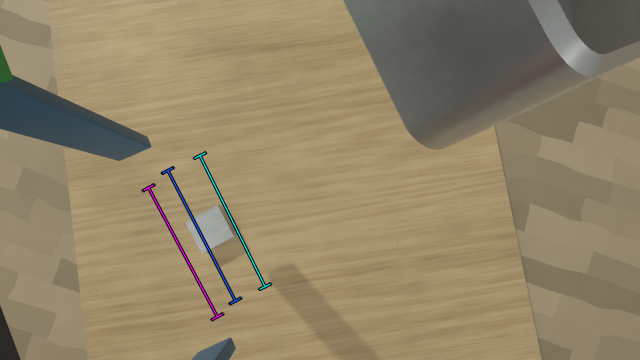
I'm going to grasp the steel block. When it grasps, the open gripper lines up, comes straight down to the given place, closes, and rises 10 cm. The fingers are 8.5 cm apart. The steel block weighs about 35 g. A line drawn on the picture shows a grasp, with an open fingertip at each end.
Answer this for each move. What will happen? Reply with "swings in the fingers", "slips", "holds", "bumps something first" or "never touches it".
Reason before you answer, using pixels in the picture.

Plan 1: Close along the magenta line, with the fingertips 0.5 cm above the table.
Open fingertips: [148, 187] and [217, 316]
Way in: clear.
Between the pads: nothing. They close 0.3 cm to the side of it.
Answer: never touches it
